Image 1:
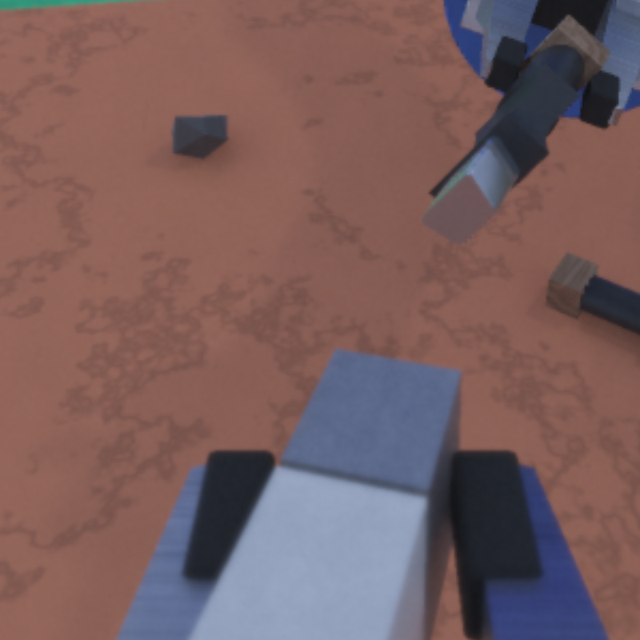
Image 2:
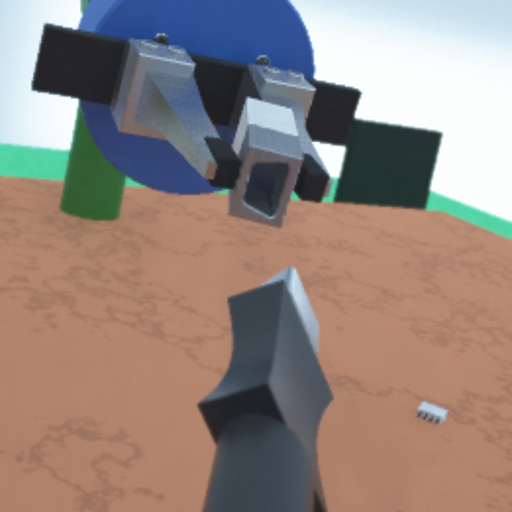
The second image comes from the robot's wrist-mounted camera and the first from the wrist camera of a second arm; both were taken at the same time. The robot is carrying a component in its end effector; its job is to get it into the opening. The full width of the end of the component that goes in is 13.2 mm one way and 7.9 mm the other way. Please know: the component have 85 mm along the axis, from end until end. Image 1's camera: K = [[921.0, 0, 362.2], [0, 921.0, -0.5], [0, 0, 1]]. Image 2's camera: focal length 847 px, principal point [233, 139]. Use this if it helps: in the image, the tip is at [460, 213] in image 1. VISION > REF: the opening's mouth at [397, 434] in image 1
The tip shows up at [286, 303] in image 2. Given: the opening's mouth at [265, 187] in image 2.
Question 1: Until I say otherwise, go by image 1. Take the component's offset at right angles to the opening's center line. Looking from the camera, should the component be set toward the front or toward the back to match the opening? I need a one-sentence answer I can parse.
It should be set toward the front.
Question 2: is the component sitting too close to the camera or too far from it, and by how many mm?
too far from the camera, 1.6 mm
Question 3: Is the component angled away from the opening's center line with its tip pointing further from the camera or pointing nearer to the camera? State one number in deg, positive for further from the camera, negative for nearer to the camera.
2
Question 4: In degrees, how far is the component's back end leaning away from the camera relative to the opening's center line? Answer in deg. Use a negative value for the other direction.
-2
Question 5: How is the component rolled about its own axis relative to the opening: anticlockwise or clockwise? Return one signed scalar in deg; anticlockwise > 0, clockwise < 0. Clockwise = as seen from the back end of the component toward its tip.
38
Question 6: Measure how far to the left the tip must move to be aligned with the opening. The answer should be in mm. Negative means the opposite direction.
-2.0
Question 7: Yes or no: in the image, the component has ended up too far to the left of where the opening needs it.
Yes
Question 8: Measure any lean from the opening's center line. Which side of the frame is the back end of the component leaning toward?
Right
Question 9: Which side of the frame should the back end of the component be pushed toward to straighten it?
Left
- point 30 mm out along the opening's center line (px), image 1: [449, 283]
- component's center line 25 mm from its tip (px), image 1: [501, 153]
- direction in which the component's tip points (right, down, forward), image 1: [-0.39, 0.23, -0.89]
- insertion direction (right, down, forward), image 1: [-0.27, 0.24, -0.93]
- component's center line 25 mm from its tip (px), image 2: [276, 380]
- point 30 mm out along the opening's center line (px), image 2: [270, 242]
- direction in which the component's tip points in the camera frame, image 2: [0.12, -0.27, 0.95]
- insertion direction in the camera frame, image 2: [0.00, -0.31, 0.95]
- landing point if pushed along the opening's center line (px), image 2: [273, 194]
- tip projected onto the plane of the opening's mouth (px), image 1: [376, 438]
